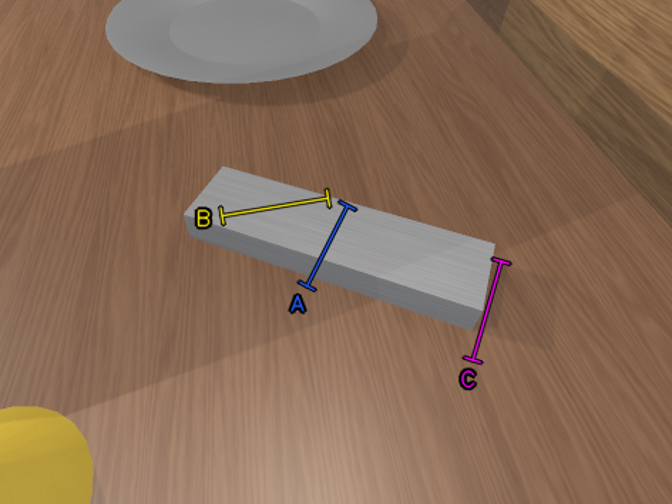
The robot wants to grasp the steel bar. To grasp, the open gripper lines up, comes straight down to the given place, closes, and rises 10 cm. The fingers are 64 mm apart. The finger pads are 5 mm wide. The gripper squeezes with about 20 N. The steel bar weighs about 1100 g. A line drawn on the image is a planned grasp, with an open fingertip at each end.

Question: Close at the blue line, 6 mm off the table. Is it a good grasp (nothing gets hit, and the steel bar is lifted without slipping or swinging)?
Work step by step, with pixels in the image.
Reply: Open fingertips: [307, 286] and [347, 205]
Way in: clear.
The fingers overlap it by 13 mm from their tips.
Width at the pads: 44 mm
Once gripped, the pads press on it head-on.
Weight: about 1100 g
Center of mass: [334, 239], 3 mm horizontally from the middle of where it's gripped
The pads can hold that.
Answer: Yes.
